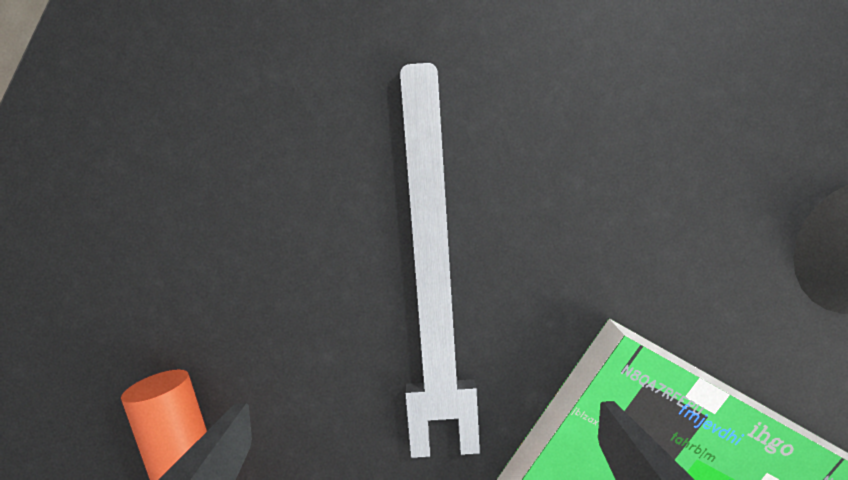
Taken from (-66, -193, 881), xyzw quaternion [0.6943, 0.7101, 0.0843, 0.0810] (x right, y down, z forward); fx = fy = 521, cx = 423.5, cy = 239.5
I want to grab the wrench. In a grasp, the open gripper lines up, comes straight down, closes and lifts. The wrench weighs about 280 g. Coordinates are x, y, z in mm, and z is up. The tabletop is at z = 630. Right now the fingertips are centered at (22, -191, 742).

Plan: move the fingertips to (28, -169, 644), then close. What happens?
The fingers miss it, and close on air.

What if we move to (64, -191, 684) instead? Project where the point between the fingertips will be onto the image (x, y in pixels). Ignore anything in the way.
(421, 430)
